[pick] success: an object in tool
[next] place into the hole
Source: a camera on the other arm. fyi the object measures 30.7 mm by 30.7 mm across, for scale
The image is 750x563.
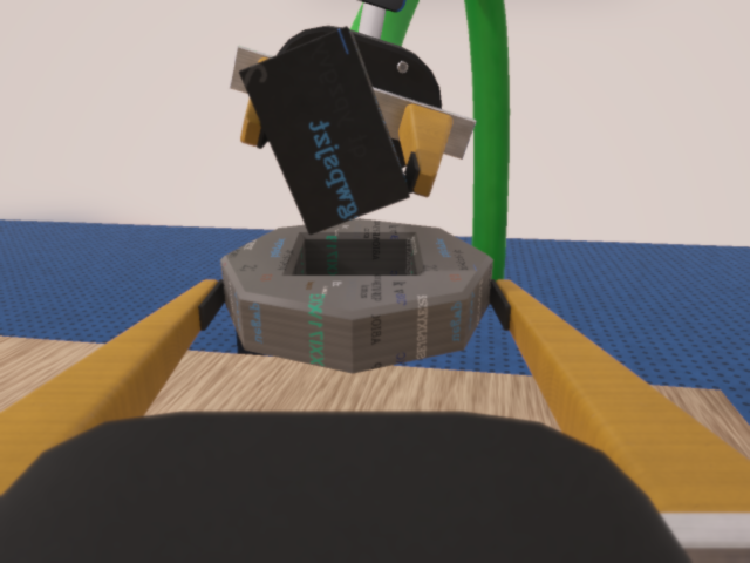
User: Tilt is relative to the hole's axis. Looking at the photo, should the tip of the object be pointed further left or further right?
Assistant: It should be pointed further left.
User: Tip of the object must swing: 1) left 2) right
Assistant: 1
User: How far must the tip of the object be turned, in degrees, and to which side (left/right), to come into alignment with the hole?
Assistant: 21 degrees, left
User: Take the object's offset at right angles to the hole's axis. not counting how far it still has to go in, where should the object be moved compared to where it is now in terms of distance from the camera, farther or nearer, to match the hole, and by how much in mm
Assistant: farther, 2.1 mm
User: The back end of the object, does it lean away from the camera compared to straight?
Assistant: Yes
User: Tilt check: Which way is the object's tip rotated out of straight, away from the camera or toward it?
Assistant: The tip is rotated 3° toward the camera.
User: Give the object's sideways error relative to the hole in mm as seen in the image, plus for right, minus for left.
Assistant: +1.7 mm
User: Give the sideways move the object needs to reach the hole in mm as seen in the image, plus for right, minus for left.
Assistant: -1.7 mm
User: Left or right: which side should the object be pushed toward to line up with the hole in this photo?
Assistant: left
